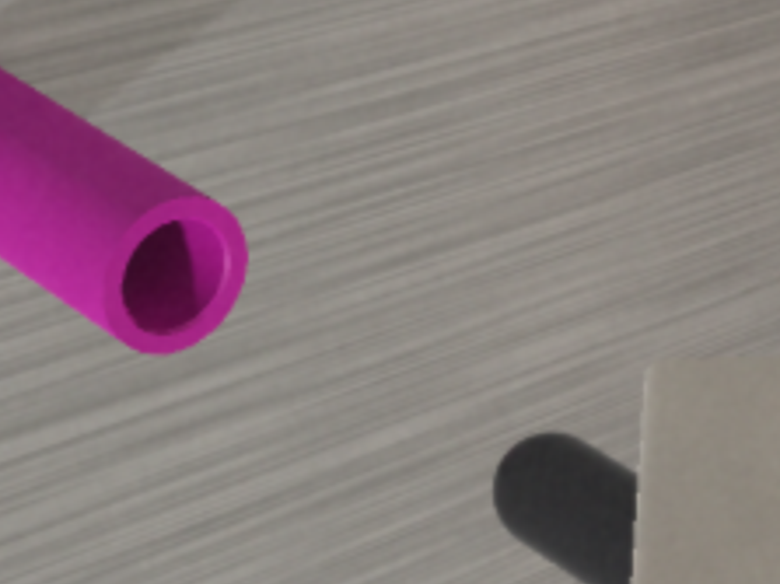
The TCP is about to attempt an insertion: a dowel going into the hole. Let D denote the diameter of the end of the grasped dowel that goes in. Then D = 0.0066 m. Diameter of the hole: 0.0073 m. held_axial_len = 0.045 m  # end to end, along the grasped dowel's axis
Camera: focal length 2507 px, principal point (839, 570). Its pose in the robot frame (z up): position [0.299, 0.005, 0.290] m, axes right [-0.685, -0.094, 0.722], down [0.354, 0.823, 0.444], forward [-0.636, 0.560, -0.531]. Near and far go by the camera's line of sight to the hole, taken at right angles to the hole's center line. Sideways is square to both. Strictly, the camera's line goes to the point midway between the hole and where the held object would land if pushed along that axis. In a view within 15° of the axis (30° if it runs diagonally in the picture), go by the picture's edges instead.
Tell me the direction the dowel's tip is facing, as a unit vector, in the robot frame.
[0.00, 0.01, -1.00]
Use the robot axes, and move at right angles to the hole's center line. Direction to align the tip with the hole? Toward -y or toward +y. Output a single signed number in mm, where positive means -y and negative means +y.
-0.3
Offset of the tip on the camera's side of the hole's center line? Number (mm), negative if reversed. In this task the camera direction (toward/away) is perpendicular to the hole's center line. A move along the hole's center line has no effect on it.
-1.1
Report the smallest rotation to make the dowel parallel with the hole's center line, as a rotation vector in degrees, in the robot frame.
[0, 0, 0]
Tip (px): (513, 466)
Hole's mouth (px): (176, 276)
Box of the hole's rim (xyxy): [125, 221, 226, 331]
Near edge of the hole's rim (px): (137, 251)
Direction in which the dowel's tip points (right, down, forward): [-0.72, -0.44, 0.54]
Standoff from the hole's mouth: 29.5 mm
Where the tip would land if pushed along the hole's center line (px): (200, 264)
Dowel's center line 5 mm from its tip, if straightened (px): (574, 505)
